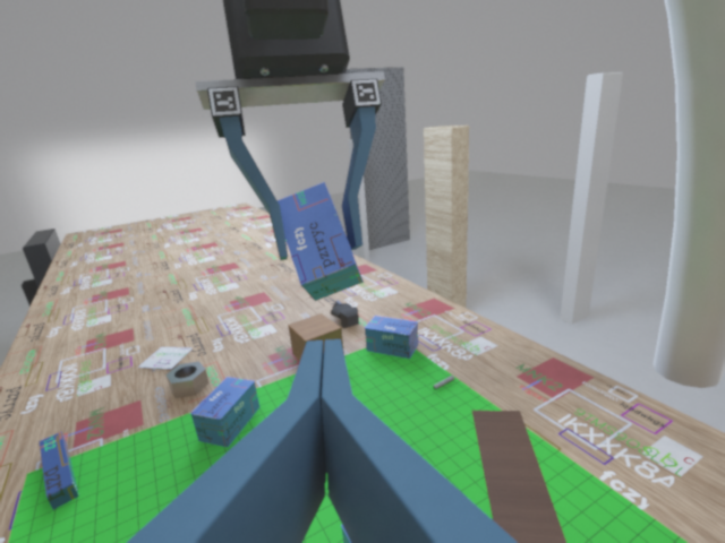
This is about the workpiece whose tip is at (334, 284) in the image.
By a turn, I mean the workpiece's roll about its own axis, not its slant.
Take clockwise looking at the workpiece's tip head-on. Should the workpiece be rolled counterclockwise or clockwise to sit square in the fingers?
clockwise
